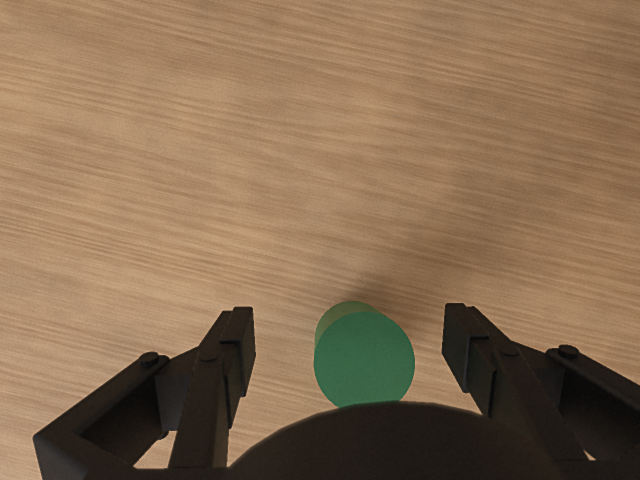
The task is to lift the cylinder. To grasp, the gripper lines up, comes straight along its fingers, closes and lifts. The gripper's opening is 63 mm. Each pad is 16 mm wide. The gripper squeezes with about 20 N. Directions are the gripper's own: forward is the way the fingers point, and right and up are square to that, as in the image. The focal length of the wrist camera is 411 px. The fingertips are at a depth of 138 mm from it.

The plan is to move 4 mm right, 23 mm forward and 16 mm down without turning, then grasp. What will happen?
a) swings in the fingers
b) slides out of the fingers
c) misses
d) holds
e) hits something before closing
d

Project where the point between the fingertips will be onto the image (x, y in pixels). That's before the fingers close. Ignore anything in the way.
(353, 338)

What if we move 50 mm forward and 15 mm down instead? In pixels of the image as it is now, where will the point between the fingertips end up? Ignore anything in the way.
(340, 307)

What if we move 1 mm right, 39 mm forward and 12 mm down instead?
(343, 312)

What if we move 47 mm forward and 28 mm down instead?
(340, 335)

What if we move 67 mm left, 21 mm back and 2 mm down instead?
(118, 378)
